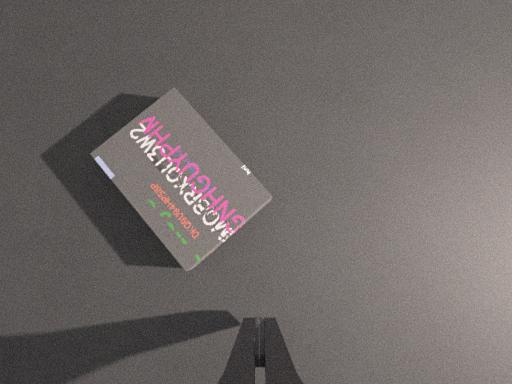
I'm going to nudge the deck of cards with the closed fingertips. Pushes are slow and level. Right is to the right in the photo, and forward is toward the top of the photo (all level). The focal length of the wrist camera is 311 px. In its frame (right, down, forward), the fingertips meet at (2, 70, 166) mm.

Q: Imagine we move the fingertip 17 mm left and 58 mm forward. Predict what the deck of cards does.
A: It slides, and turns counterclockwise by about 5° (seen from above).

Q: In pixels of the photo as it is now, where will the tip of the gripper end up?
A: (229, 213)

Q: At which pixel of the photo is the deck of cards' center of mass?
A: (183, 177)

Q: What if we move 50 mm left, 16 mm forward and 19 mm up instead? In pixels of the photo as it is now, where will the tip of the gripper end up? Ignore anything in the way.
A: (155, 296)
